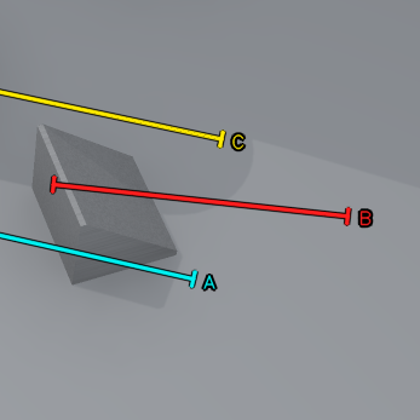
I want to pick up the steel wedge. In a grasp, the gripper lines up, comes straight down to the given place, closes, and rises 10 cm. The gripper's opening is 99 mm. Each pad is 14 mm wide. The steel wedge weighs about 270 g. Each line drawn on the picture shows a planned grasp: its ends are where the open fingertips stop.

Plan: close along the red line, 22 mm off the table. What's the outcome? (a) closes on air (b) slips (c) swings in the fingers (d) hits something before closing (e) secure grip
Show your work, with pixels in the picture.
Open fingertips: (53, 184) and (347, 216)
Way in: a finger hits the steel wedge at (44, 142).
Answer: d
